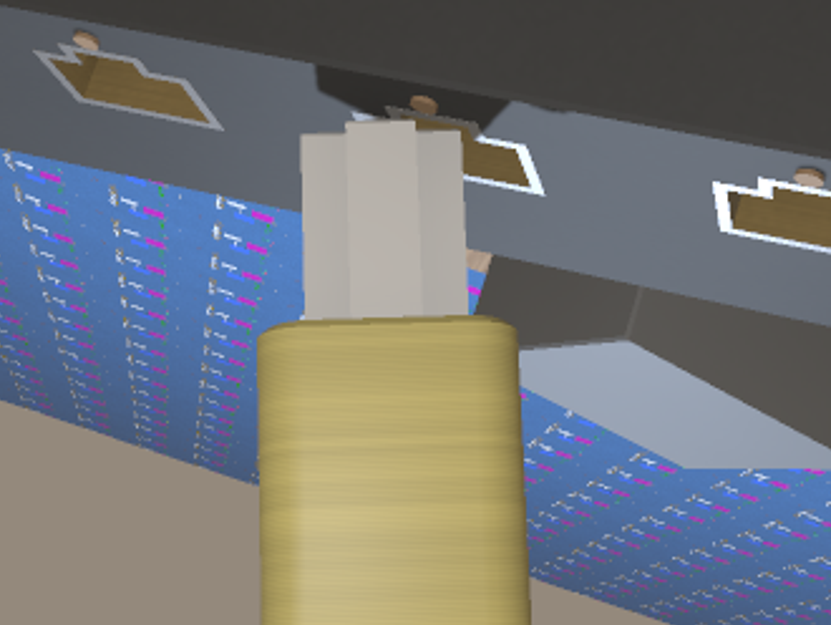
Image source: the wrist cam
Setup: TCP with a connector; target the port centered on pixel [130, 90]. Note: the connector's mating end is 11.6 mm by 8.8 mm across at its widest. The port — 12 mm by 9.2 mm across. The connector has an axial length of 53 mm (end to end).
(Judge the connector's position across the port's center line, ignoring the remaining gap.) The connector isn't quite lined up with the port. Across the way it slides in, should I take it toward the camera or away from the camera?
away
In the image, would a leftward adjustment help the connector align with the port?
Yes
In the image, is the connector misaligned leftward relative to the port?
No
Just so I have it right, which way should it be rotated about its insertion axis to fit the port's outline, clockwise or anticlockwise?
Anticlockwise
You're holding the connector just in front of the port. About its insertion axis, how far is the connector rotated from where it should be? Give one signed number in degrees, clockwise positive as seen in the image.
+15°
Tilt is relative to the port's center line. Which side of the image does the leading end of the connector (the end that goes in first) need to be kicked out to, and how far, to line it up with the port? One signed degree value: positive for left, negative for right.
-19°
